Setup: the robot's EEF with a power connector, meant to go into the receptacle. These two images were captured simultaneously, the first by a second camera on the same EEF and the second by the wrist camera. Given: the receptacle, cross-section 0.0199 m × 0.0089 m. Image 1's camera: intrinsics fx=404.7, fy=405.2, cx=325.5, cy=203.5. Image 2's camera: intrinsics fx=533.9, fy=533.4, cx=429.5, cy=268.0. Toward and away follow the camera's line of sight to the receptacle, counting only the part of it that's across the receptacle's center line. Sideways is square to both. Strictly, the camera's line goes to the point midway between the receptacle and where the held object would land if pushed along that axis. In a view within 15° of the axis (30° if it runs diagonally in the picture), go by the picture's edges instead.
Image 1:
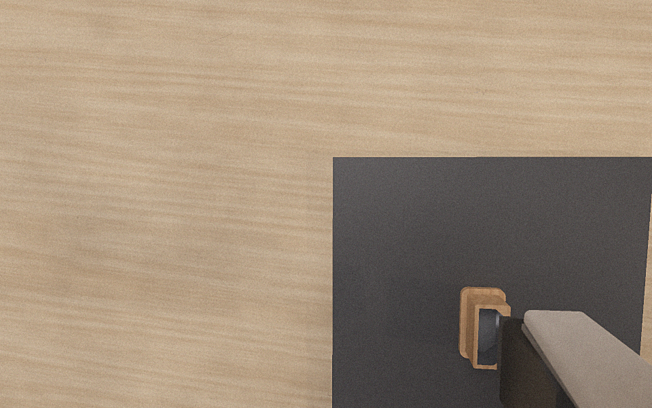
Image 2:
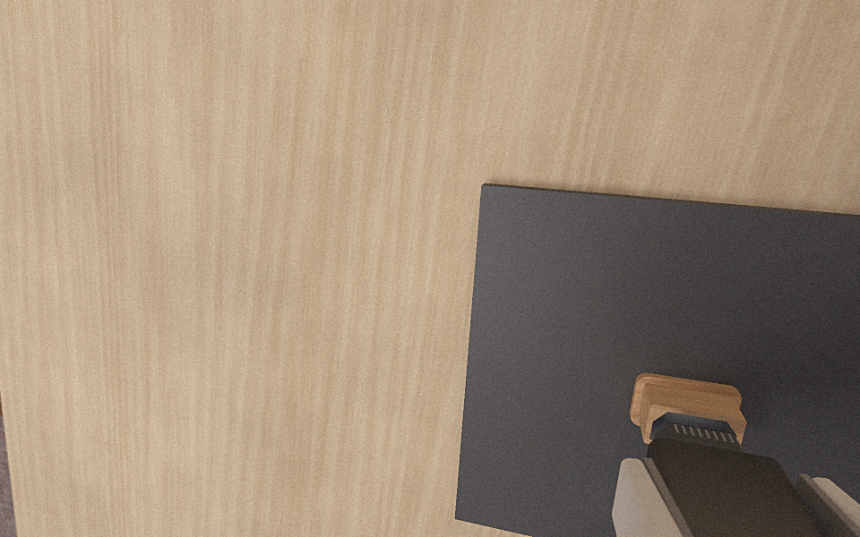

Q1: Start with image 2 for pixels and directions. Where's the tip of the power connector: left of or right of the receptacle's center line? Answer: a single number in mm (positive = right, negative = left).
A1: -0.1
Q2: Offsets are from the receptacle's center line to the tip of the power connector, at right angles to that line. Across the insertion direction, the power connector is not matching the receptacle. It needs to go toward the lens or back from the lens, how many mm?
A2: Back from the lens, 3.5 mm.
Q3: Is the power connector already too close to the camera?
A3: Yes
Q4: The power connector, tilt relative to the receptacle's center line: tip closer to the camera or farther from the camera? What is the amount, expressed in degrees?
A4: 0°
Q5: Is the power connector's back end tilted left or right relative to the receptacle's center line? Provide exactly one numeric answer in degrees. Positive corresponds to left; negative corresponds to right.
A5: 0
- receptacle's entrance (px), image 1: (491, 337)
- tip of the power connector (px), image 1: (511, 346)
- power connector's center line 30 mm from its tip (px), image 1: (553, 400)
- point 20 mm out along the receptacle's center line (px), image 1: (511, 365)
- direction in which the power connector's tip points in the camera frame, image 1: [0.11, -0.09, 0.99]
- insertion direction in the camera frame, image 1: [0.11, -0.09, 0.99]
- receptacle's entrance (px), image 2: (693, 431)
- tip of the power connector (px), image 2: (697, 443)
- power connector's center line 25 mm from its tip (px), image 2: (726, 518)
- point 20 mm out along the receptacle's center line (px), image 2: (713, 482)
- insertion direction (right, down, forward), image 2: [0.24, -0.27, 0.93]
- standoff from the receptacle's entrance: 10.4 mm
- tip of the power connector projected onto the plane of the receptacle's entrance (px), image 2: (688, 420)
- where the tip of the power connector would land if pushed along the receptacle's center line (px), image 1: (501, 332)
